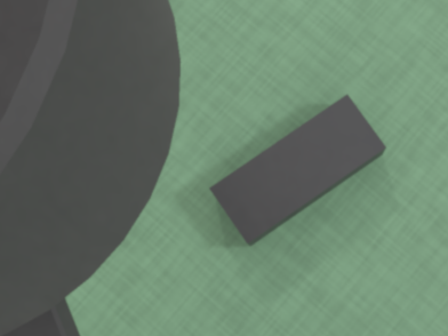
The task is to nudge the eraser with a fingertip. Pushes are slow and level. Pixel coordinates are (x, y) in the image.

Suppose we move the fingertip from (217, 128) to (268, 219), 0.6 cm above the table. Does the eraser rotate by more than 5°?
Yes
